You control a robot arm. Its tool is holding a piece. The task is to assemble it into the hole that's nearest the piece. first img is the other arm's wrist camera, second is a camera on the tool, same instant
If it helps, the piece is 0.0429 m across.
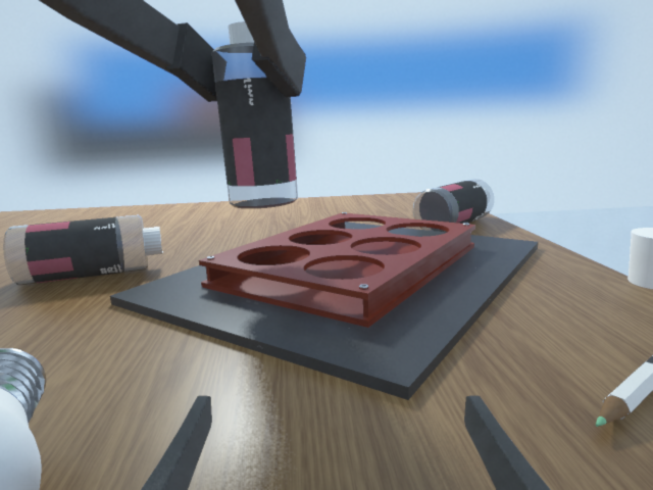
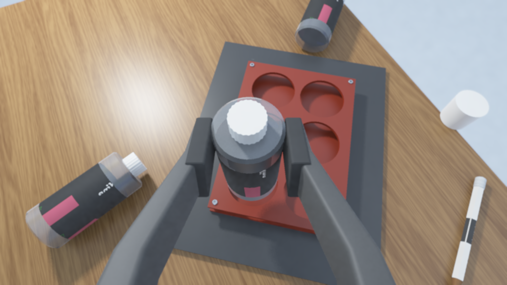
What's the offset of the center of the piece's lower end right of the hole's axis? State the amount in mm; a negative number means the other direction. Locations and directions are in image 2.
-0.9
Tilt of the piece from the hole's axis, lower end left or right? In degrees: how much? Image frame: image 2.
Right, 1°
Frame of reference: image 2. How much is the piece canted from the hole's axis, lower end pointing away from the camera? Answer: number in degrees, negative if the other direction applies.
1
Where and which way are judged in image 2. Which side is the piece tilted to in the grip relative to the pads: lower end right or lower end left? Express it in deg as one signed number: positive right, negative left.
1
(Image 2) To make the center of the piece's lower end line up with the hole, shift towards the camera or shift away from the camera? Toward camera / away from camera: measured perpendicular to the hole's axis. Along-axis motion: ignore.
Away
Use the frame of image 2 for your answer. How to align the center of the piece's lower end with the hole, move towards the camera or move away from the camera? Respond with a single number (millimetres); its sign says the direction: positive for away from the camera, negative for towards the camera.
6.5
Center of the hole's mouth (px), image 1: (273, 254)
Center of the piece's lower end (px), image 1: (264, 202)
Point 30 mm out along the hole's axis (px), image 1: (270, 209)
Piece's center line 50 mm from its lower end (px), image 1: (256, 119)
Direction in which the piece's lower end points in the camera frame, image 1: [0.06, 0.96, 0.26]
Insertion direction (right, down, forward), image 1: [0.04, 0.96, 0.26]
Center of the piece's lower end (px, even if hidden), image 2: (251, 176)
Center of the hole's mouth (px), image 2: (252, 181)
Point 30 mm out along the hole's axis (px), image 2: (252, 170)
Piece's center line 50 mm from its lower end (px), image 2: (250, 153)
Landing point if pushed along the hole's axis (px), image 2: (251, 187)
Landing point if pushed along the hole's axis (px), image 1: (267, 257)
